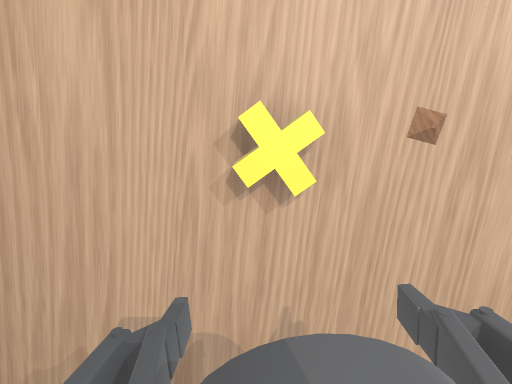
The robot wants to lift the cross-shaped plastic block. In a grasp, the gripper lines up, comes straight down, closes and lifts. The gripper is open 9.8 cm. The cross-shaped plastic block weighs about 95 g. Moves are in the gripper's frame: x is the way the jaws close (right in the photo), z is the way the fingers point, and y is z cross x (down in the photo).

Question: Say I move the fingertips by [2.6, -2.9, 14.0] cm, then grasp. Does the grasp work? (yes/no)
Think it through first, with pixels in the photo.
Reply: Open fingertips: [249, 190] and [360, 182]
Their height above the table: 2.6 cm
Way in: a finger hits the cross-shaped plastic block at [248, 187].
Answer: no
